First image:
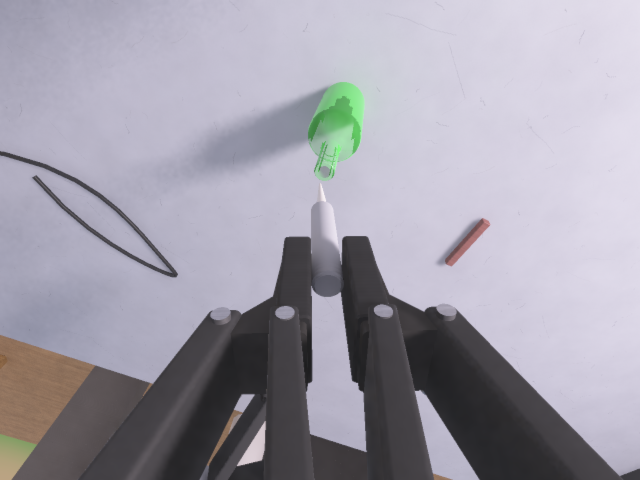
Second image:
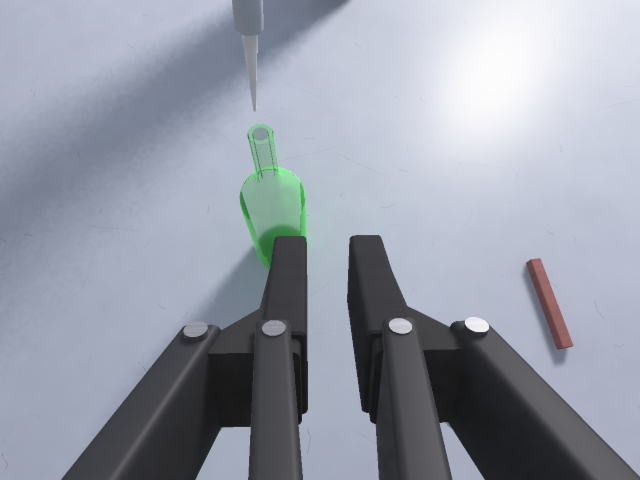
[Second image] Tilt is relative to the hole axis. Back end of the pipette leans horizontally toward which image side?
Right
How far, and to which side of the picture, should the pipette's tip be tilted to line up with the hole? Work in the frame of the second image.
6° to the right
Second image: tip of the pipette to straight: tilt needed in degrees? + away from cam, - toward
+10°
